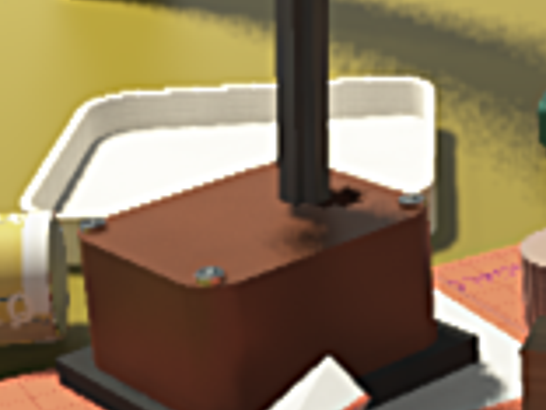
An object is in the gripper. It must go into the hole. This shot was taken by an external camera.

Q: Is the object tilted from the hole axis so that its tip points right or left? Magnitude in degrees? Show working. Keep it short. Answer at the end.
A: Tip at (304, 197)
30 mm back along its center line: (302, 76)
If it were straight, that would be at (293, 75)
The difference has a component of 9.0 px right
At about 4.33 px/mm, that's 9.0 / 4.33 = 2.1 mm
Its rear end leans asin(2.1 / 30) = 4° that way, so its tip points left
=> 4° left
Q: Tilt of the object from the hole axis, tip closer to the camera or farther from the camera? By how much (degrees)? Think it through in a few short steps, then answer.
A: If it were straight, the object would be seen about 70° from end-on
It's seen about 68° from end-on
Its rear end leans 70 - 68 = 2° closer to the camera, so its tip points farther from the camera
=> 2° farther
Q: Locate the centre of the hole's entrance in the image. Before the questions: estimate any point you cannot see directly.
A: (336, 196)
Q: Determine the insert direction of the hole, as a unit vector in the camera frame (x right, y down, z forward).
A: [0.10, 0.96, 0.25]
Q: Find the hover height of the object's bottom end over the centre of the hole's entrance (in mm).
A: 2.5
